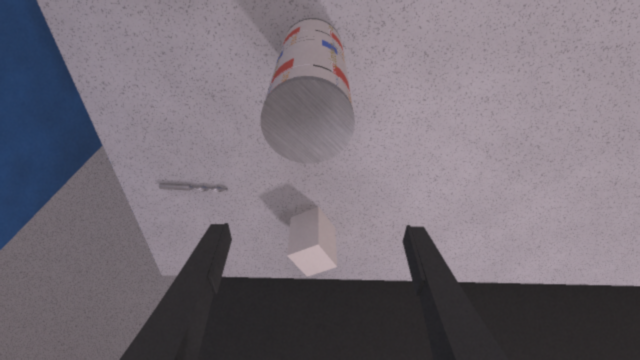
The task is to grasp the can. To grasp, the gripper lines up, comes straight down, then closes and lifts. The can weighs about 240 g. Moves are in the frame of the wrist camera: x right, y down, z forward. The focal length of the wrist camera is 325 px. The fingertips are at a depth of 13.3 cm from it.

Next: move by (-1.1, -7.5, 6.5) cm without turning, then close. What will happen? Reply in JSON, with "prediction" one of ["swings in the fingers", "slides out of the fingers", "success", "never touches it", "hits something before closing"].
{"prediction": "success"}
